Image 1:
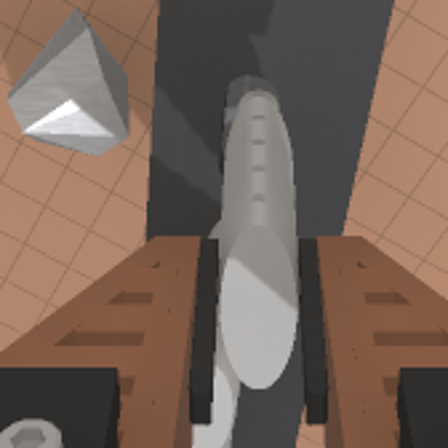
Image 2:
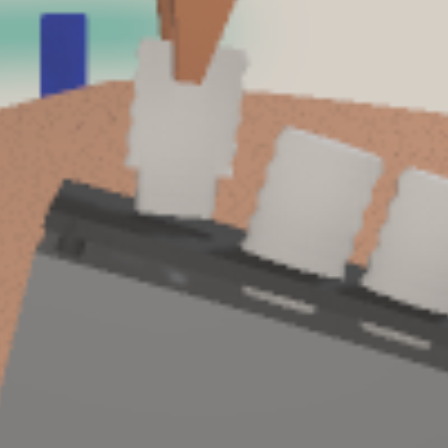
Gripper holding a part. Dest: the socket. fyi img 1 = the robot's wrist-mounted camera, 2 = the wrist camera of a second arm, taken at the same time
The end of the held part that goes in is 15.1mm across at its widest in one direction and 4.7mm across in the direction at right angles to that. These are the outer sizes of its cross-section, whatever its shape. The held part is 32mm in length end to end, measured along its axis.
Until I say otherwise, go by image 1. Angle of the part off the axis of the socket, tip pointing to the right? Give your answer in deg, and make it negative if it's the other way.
-5
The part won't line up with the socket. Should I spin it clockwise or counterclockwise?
Spin it 7° clockwise.
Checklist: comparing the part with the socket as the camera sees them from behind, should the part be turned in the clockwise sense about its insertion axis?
Yes
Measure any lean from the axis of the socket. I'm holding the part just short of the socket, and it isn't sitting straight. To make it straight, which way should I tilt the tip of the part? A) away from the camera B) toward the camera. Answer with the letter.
B
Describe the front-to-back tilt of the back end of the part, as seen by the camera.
Leaning toward the camera
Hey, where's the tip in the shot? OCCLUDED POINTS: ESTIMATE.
(258, 144)
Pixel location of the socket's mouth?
(247, 132)
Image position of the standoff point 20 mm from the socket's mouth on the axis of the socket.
(224, 245)
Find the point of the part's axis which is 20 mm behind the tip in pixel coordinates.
(258, 237)
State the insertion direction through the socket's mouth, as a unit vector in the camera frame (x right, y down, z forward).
[0.11, -0.63, 0.77]
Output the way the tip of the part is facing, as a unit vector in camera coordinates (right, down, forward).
[0.00, -0.50, 0.86]
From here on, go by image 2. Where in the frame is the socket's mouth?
(170, 226)
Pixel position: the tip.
(173, 213)
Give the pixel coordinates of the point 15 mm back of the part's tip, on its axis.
(183, 135)
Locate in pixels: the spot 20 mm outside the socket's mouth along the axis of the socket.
(202, 125)
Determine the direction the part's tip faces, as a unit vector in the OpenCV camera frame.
[-0.13, 0.91, 0.39]
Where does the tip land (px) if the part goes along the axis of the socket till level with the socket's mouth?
(170, 223)
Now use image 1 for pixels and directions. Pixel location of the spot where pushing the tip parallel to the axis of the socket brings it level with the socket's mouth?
(260, 134)
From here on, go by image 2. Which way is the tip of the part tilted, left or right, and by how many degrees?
Right, 10 degrees
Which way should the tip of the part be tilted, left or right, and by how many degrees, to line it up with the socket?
Left, 10 degrees
